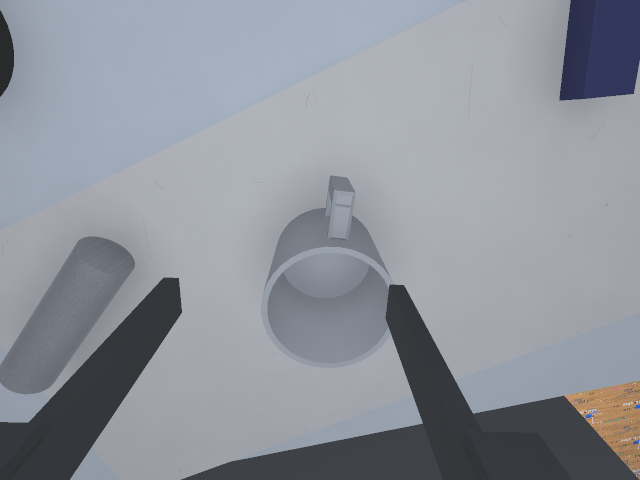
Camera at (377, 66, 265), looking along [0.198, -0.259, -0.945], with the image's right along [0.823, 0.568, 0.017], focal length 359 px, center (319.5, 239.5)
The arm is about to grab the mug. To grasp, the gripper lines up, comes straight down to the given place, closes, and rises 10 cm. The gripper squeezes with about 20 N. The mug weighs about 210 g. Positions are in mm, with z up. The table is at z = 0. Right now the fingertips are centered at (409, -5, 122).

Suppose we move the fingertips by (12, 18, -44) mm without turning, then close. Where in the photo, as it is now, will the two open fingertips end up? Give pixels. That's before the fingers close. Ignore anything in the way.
(244, 244) and (408, 250)

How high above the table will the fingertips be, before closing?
78 mm

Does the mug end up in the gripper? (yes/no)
no
